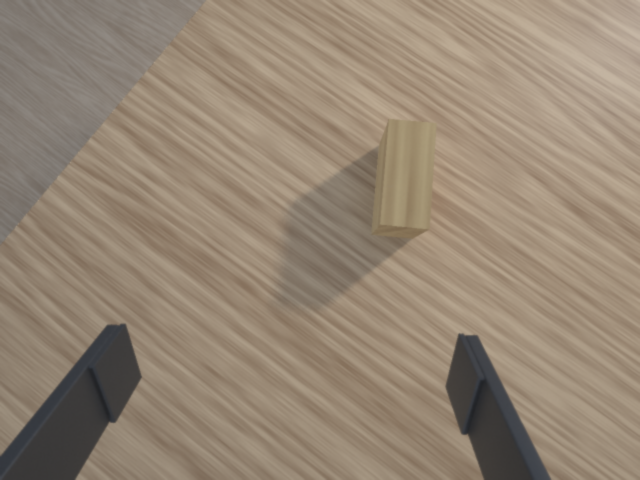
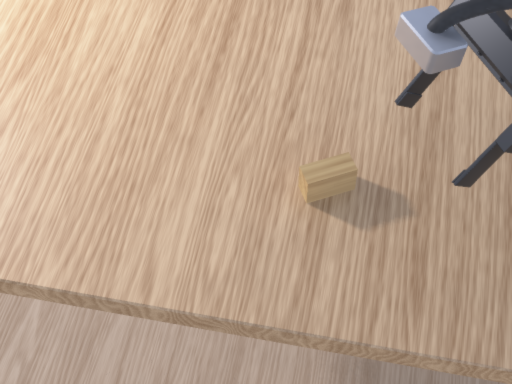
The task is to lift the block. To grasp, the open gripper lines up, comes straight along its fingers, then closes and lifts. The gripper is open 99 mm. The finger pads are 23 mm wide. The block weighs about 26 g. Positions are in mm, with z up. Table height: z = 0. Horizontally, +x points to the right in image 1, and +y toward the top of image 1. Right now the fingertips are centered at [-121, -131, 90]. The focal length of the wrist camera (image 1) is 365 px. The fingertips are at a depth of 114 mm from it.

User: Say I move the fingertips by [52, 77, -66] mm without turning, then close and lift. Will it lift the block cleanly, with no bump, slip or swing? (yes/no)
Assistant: yes

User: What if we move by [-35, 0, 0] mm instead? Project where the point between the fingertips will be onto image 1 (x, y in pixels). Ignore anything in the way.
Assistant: [179, 355]

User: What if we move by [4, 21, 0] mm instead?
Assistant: [304, 287]

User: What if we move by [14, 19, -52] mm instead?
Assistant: [333, 291]

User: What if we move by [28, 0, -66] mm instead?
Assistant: [360, 330]

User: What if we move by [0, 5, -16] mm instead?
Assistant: [296, 333]

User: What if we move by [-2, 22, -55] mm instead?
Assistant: [299, 286]

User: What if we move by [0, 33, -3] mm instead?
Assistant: [293, 252]
